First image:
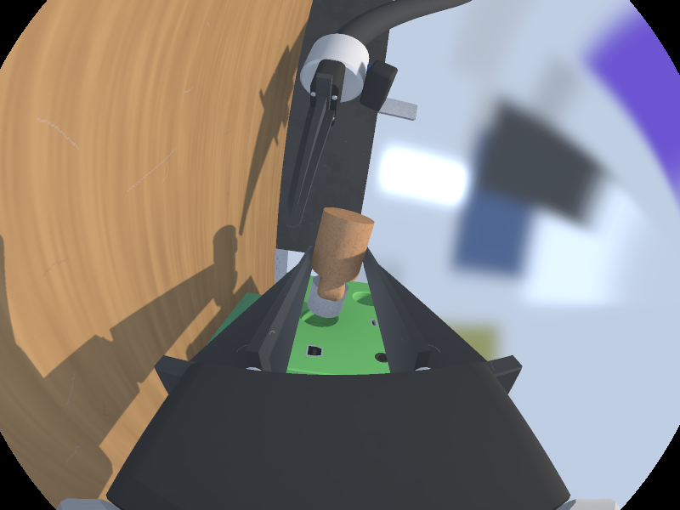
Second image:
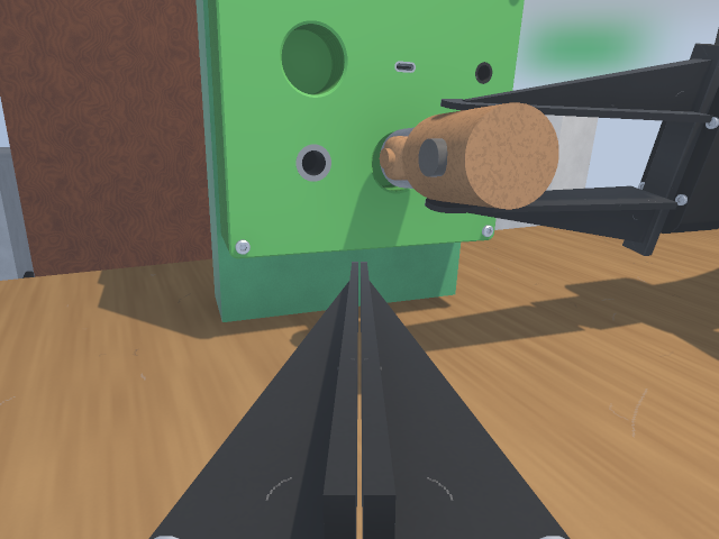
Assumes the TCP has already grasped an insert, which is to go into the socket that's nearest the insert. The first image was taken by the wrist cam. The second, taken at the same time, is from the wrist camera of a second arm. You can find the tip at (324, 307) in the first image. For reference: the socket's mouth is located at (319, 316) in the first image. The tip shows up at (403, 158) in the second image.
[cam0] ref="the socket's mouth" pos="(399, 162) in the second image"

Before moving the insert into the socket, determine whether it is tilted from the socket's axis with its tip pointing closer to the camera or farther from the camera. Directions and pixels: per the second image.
closer
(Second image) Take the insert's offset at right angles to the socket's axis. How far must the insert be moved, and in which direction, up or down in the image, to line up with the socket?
2.2 mm down
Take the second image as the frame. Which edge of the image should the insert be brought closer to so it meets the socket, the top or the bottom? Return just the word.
bottom
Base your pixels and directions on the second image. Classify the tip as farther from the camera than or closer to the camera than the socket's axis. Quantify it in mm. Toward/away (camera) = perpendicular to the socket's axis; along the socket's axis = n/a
1.7 mm closer
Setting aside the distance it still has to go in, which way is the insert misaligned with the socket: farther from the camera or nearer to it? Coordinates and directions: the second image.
Nearer
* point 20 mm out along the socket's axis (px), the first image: (322, 291)
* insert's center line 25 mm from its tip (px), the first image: (332, 277)
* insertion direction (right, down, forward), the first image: [-0.14, 0.96, 0.26]
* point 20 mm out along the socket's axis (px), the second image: (420, 168)
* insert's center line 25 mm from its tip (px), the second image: (435, 158)
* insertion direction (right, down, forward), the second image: [-0.37, -0.31, 0.88]
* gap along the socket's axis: 6.8 mm
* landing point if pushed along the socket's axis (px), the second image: (397, 157)
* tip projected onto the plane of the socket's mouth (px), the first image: (322, 315)
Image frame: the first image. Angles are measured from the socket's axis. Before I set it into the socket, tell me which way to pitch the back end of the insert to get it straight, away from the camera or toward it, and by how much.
Away from the camera by 3°
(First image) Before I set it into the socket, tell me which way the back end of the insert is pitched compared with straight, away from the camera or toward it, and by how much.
Toward the camera by 3°
